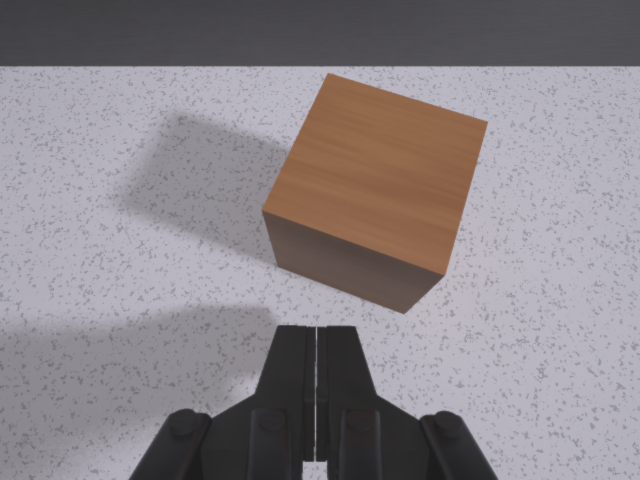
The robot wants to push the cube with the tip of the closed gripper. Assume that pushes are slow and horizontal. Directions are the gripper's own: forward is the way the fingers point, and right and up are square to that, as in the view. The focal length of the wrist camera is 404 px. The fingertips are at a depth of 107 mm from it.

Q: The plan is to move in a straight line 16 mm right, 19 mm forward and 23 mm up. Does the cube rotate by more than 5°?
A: Yes.

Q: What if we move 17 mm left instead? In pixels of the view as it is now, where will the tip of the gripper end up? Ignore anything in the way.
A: [251, 350]

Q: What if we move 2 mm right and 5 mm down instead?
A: [325, 366]
